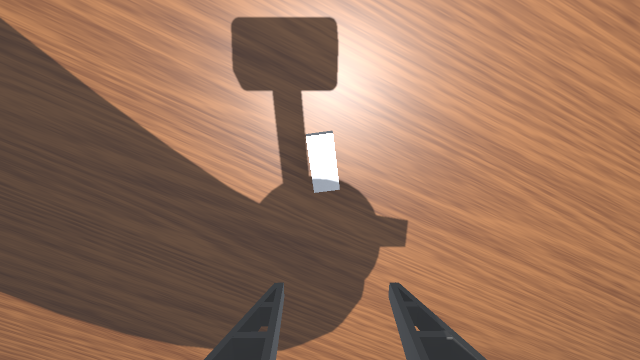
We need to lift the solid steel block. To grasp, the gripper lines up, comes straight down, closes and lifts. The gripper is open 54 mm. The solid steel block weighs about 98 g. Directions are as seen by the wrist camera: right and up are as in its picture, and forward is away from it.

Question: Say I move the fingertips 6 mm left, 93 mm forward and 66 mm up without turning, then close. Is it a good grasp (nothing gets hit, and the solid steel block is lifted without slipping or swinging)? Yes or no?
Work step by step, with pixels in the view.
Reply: Open fingertips: (290, 168) and (356, 168)
Their height above the table: 16 mm
Way in: clear.
Between the pads: nothing. They close 5 mm short of it.
Answer: No
